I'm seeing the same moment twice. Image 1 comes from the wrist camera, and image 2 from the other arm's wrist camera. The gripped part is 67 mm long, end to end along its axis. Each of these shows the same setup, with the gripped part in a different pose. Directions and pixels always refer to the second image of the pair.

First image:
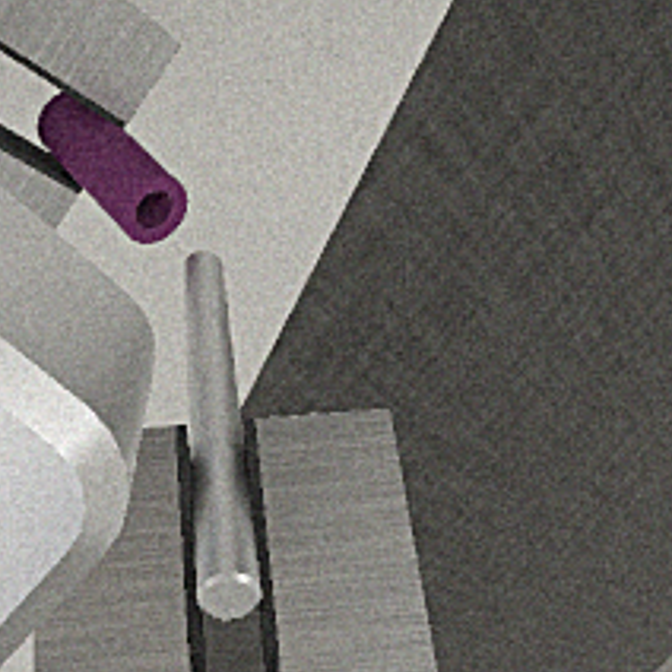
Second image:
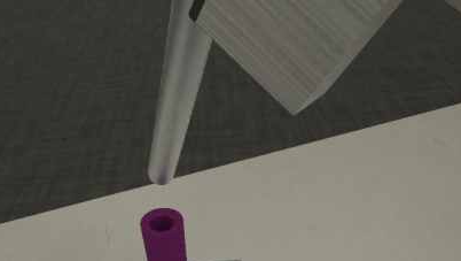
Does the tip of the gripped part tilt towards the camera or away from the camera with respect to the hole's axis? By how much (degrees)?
away, 30 degrees
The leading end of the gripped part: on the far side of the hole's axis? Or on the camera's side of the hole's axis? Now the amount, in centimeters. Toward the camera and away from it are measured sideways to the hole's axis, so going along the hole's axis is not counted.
far side, 0.13 cm
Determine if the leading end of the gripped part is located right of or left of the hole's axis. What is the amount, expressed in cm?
right, 0.13 cm

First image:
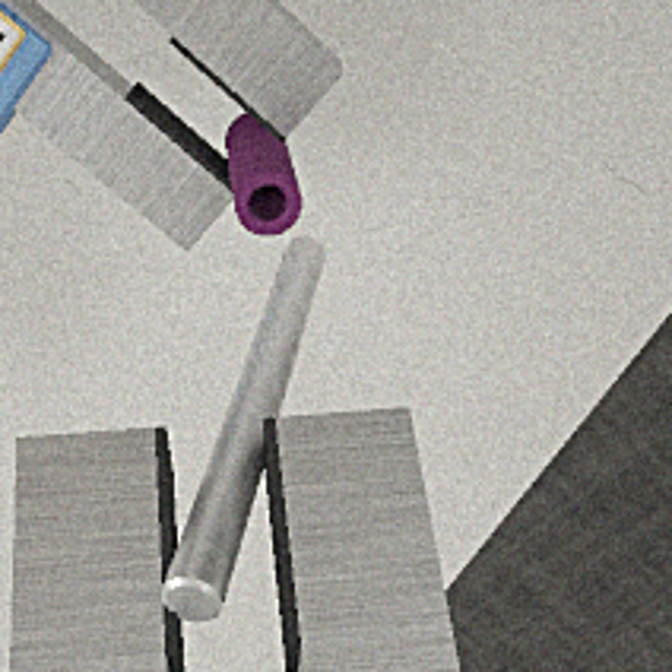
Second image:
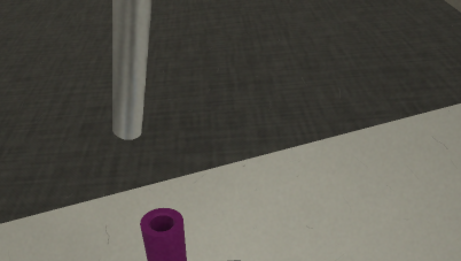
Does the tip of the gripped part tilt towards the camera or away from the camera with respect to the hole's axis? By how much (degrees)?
away, 11 degrees
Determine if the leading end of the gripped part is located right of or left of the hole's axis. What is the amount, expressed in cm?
left, 0.43 cm

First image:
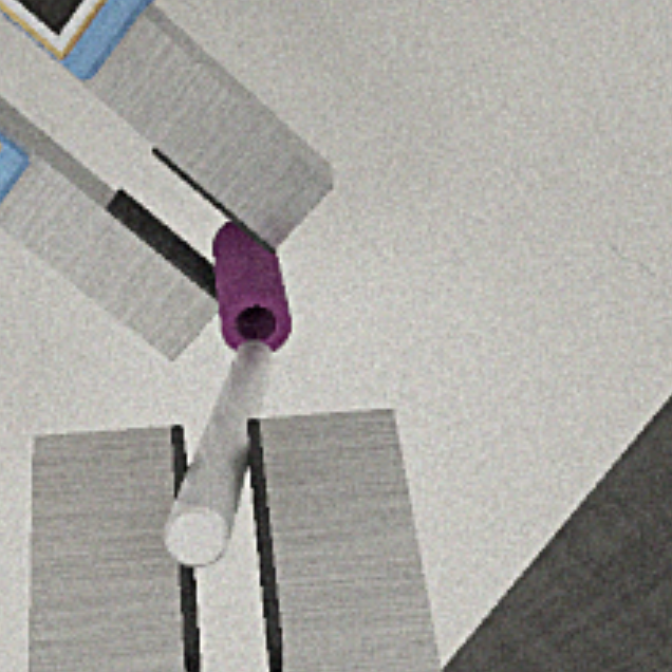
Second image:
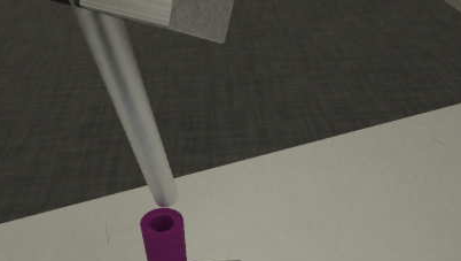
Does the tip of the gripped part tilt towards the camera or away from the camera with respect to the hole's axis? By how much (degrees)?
away, 18 degrees
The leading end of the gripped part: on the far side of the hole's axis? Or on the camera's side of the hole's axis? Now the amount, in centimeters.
far side, 0.05 cm
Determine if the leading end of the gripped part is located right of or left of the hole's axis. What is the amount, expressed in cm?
right, 0.19 cm

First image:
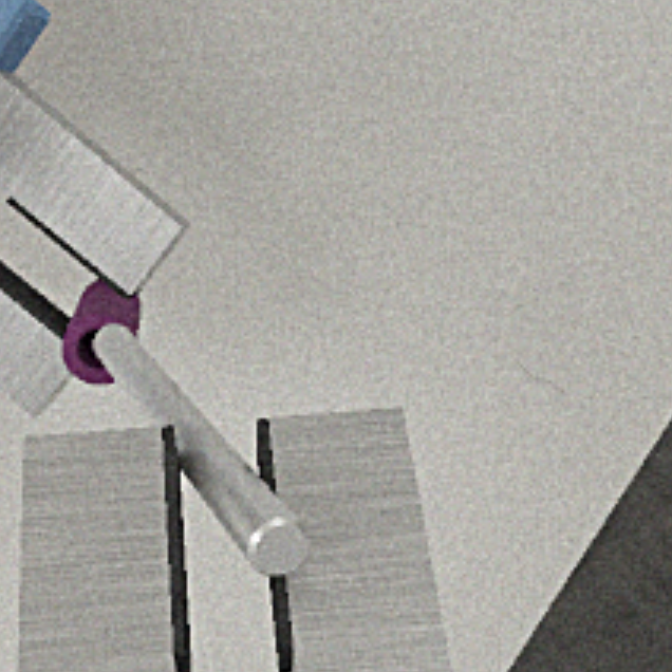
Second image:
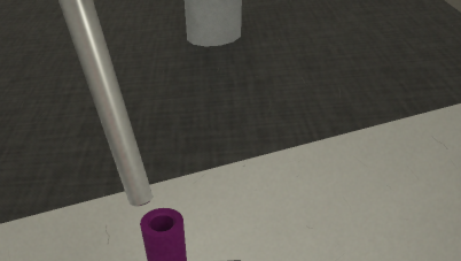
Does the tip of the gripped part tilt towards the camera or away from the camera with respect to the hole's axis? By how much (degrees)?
towards, 14 degrees
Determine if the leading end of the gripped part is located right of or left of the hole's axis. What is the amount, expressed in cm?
left, 0.40 cm

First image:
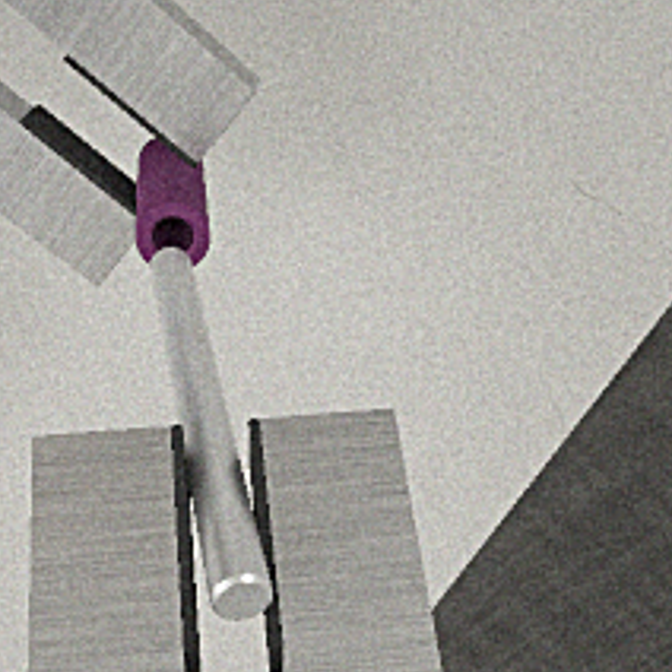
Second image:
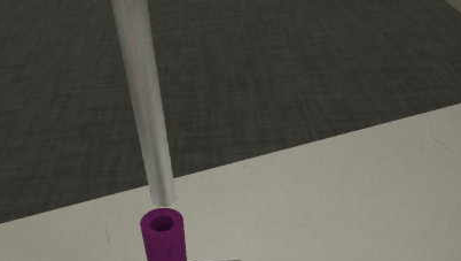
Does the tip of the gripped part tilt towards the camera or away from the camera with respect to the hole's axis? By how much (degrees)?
towards, 4 degrees
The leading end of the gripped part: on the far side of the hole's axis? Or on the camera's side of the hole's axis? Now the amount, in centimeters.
far side, 0.03 cm
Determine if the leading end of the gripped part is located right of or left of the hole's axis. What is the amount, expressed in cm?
right, 0.13 cm
